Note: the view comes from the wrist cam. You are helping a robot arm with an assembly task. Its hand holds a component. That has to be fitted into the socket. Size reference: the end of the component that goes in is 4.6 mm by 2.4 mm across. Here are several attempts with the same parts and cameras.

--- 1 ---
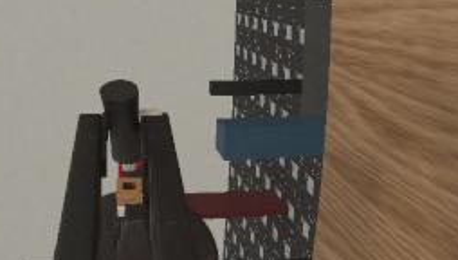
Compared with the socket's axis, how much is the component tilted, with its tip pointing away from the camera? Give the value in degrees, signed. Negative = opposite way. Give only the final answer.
0
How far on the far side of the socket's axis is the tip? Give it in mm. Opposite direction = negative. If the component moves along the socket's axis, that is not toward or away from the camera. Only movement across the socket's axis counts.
3

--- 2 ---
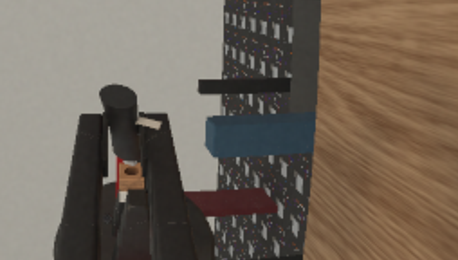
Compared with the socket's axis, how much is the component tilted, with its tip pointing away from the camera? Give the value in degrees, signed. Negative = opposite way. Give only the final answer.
5
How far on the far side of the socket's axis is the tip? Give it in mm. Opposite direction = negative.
-2

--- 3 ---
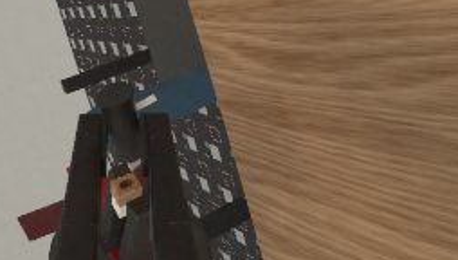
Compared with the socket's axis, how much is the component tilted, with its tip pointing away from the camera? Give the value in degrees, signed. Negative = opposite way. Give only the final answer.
3
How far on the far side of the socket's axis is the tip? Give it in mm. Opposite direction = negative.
2

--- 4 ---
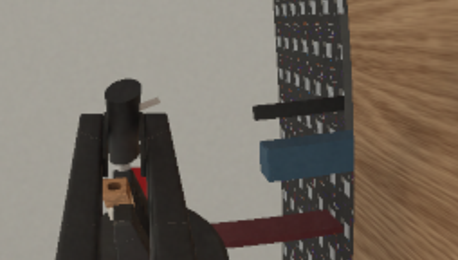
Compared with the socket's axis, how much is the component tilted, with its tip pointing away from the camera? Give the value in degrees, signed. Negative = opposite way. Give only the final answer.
5

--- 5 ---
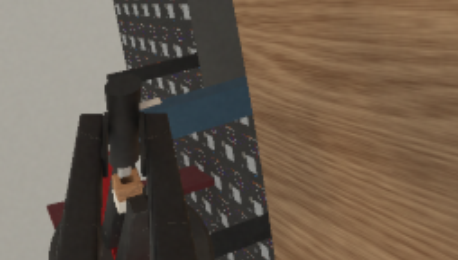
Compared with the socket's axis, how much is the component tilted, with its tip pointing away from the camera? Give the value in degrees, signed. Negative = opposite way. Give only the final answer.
-5
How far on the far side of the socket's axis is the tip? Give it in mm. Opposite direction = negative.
-1

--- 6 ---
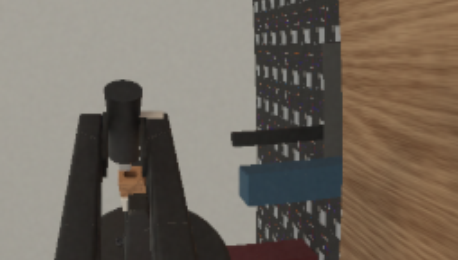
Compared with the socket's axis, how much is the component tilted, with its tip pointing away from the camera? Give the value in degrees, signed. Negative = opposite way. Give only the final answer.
7
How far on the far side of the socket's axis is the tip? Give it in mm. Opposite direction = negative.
-2

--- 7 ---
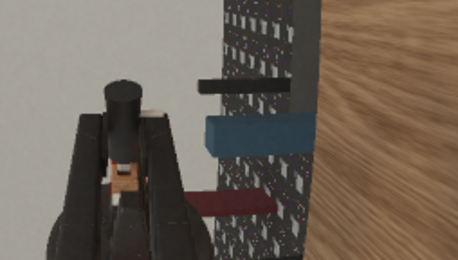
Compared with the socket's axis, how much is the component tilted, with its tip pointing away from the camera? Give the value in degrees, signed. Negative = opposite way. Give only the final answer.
0
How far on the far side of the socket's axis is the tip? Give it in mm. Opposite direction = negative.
0

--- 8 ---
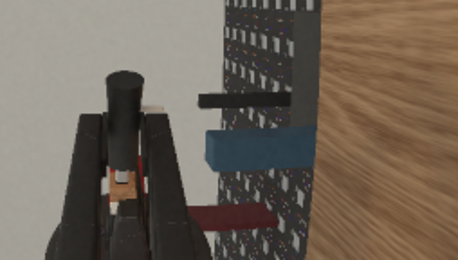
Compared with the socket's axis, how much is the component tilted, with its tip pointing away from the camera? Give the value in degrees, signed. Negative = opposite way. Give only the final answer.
-8
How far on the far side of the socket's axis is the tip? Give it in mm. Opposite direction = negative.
-2
